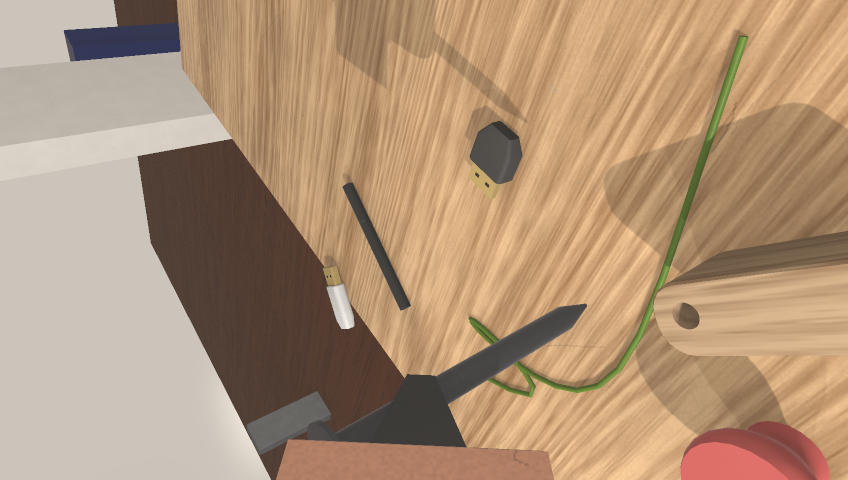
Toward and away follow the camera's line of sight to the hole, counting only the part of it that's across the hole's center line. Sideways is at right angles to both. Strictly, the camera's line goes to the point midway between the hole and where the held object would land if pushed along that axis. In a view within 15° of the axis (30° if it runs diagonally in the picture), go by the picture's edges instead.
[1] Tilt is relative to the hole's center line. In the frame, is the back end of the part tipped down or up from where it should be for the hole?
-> down

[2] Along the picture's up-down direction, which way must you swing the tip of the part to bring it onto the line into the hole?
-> Downward

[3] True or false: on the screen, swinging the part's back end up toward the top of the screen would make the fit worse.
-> False

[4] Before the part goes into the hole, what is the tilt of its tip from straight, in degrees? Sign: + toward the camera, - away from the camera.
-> -2°

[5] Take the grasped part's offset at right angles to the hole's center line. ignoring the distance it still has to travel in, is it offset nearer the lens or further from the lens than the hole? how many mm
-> further from the lens, 9.1 mm

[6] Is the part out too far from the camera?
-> Yes

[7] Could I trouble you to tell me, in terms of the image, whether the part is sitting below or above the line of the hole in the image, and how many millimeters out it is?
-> Above, 14.2 mm

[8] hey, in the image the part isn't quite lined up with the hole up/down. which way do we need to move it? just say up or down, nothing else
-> down
